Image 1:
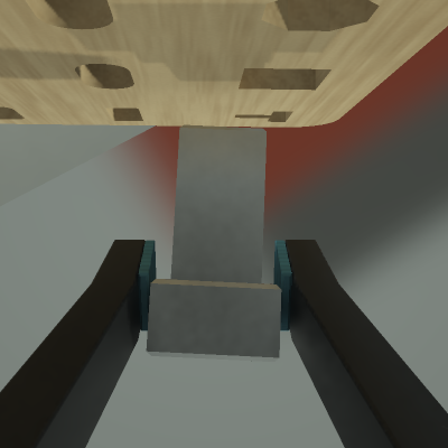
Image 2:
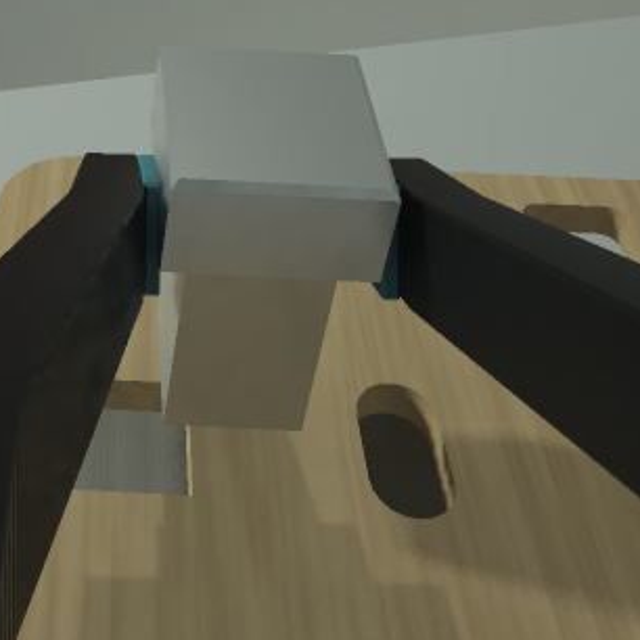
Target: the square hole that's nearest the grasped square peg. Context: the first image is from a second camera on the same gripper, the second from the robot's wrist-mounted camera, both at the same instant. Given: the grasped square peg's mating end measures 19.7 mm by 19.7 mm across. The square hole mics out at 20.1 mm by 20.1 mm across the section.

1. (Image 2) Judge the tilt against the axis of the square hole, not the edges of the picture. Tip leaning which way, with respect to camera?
Away from the camera.
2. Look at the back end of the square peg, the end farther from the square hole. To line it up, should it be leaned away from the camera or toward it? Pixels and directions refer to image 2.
Away
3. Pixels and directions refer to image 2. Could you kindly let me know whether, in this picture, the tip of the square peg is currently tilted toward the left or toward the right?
The tip is tilted toward the left.
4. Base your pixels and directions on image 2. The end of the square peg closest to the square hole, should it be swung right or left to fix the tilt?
It should be swung right.
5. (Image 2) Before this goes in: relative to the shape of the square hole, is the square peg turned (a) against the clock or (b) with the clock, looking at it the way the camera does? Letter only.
a
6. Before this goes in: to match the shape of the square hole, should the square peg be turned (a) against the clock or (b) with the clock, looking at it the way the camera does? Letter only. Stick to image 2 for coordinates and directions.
b
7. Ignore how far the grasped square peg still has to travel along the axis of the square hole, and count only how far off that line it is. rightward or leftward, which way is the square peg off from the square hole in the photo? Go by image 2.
rightward
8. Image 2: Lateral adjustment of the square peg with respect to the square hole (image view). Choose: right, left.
Left
